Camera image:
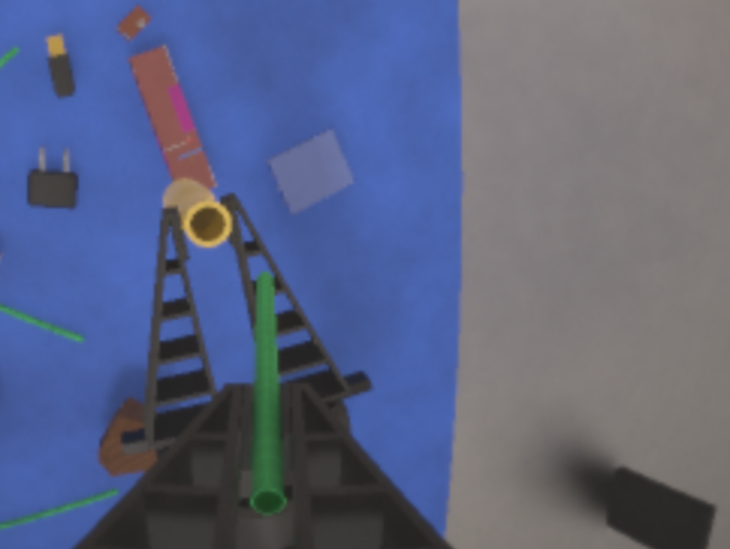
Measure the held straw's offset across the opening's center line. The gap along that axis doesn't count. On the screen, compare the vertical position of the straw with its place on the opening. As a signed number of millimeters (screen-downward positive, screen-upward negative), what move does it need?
-17.3 mm
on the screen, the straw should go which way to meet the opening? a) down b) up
b
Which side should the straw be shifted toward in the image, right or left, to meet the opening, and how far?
Left, 17.1 mm
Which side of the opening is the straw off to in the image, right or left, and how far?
Right, 17.1 mm
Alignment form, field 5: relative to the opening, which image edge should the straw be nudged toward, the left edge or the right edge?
Left edge
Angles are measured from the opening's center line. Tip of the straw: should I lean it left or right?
Left.
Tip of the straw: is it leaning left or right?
Right.
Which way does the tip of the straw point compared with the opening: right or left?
Right
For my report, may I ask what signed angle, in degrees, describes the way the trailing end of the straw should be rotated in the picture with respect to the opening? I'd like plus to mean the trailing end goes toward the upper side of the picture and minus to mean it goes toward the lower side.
+5°
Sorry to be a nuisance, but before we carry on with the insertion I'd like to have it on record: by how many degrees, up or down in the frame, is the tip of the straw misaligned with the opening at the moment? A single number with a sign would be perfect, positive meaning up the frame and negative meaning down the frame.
+5°
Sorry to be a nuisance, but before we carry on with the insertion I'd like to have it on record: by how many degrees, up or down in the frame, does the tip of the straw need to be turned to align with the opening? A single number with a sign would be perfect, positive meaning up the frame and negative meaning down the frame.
-5°
